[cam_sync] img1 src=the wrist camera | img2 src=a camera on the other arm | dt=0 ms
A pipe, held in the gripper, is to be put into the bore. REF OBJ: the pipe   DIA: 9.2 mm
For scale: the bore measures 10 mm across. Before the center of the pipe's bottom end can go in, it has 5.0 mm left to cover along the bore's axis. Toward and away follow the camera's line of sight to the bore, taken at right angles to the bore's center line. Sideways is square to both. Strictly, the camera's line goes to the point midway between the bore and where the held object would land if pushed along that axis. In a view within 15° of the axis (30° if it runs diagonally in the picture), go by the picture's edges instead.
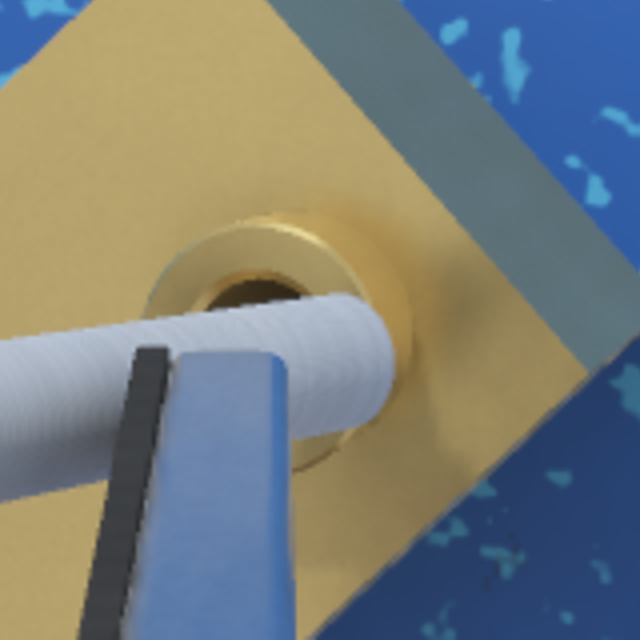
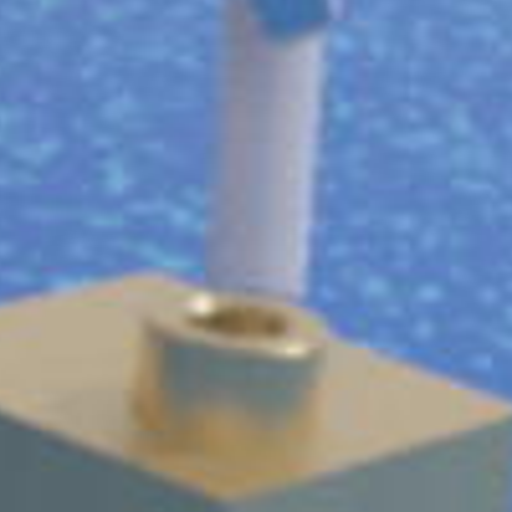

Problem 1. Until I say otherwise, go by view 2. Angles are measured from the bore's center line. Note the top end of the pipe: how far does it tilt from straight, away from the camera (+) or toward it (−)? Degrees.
21°
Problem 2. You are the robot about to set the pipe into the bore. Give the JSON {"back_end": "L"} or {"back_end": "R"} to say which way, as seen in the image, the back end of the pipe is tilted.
{"back_end": "L"}
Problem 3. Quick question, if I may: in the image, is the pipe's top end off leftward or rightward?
It is off 3° leftward.
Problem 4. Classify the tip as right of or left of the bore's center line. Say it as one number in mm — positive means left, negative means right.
-1.4
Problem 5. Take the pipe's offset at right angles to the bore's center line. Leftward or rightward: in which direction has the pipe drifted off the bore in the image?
Rightward
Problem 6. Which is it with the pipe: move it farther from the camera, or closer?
Move it farther from the camera, 7.6 mm.
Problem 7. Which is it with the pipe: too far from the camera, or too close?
Too close to the camera, 7.6 mm.
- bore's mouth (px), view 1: [256, 350]
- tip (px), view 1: [341, 360]
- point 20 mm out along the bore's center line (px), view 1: [166, 389]
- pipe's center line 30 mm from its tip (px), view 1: [44, 413]
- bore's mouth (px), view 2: [236, 318]
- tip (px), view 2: [253, 294]
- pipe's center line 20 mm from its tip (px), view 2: [269, 80]
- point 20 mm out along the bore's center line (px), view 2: [261, 116]
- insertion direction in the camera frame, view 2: [-0.13, 0.92, 0.37]
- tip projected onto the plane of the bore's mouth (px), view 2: [247, 344]
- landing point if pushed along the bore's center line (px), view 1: [359, 351]
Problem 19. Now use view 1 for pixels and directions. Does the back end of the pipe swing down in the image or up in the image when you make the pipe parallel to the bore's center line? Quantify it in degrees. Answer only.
down, 10°
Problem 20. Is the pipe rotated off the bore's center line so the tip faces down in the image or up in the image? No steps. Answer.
down
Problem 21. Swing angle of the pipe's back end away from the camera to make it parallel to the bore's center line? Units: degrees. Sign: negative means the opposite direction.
-19
